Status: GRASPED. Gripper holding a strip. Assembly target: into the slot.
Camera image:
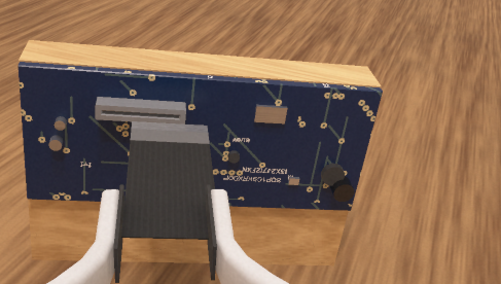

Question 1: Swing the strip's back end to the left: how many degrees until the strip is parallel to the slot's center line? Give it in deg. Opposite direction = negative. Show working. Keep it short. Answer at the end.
Tip at x=169, y=124
30 mm back along its center line: x=171, y=186
If it were straight, that would be at x=171, y=186
The difference has a component of 0.0 px to the left
At about 4.34 px/mm, that's 0.0 / 4.34 = 0.0 mm
Its back end leans asin(0.0 / 30) = 0° that way
Final answer: 0
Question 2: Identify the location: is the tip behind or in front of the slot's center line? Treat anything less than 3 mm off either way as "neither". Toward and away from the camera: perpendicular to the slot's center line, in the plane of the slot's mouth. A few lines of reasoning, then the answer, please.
Tip at x=169, y=124, slot at x=141, y=115
Gap along the axis ≈ 2.5 mm
Pushed straight in, it lands at x=169, y=120
Its miss has a component of 4.0 px away from the viewer
Scale that way ≈ 3.21 px/mm
Offset = 4.0 / 3.21 = 1.2 mm
Final answer: neither
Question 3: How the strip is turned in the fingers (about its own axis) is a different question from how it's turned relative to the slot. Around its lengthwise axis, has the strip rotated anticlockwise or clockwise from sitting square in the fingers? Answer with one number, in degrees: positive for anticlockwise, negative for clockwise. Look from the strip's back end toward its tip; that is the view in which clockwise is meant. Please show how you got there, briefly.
Across its tip, its midline runs from x=133, y=122 to x=205, y=126
Square in the fingers, that would run from x=133, y=123 to x=206, y=124
So it's rolled about 3° clockwise
Final answer: -3
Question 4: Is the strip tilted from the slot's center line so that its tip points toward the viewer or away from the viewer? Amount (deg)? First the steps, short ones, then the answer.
If it were straight, the strip would be seen about 29° from end-on
It's seen about 29° from end-on
Its back end leans 29 - 29 = 0°
Final answer: 0°
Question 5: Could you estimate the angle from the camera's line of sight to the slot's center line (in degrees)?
28°
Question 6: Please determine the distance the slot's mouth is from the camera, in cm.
17.0 cm
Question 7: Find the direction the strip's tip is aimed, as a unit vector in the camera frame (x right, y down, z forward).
[-0.12, -0.53, 0.84]
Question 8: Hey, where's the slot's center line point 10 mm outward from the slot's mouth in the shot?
x=139, y=133
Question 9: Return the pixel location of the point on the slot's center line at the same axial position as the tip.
x=140, y=119
